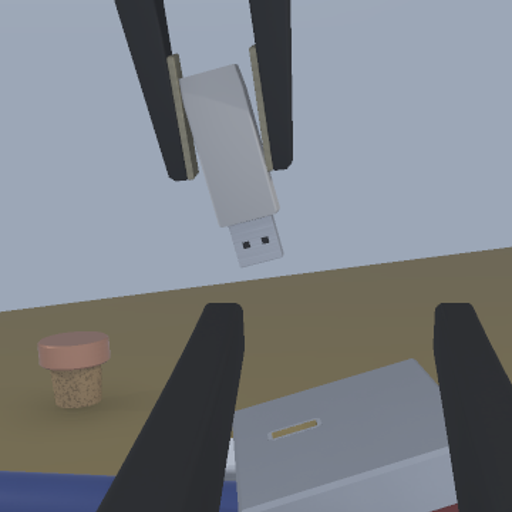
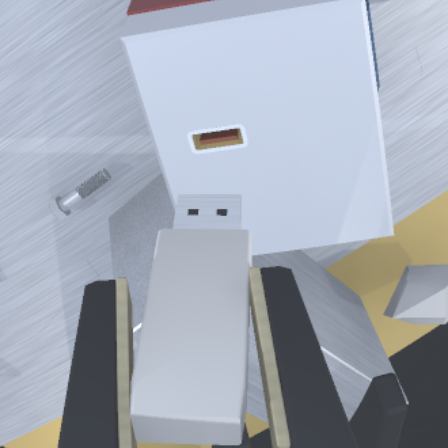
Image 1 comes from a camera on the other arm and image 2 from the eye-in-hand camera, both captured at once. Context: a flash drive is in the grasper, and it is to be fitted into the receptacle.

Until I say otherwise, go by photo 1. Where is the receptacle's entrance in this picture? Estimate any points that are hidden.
(294, 429)

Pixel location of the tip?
(262, 261)

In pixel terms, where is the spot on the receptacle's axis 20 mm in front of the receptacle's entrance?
(274, 359)

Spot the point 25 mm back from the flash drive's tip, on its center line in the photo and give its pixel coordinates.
(237, 172)

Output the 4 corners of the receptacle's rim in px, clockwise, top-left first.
(271, 432), (315, 419), (317, 425), (272, 439)

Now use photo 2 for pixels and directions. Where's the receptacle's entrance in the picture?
(217, 139)

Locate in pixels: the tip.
(210, 202)

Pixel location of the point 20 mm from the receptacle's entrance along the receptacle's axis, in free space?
(212, 188)

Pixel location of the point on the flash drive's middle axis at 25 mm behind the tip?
(200, 296)

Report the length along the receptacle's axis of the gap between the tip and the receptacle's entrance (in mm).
43.4

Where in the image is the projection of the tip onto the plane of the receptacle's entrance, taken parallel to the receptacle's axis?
(222, 86)

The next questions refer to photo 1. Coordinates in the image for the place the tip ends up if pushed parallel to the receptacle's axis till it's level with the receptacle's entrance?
(304, 407)

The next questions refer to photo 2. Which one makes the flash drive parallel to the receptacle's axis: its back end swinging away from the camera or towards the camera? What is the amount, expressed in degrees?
0.7° away

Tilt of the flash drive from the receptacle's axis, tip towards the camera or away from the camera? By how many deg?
0.7° away

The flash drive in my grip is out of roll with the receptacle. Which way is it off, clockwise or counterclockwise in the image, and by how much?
Clockwise, by 9.9°.

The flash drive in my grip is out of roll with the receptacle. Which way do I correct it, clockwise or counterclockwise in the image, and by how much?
Counterclockwise, by 9.9°.

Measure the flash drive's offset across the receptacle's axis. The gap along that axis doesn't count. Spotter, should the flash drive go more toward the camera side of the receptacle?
No

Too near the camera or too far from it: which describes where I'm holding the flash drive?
Too near the camera.

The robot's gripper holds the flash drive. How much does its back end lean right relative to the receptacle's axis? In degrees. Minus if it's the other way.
-0.1
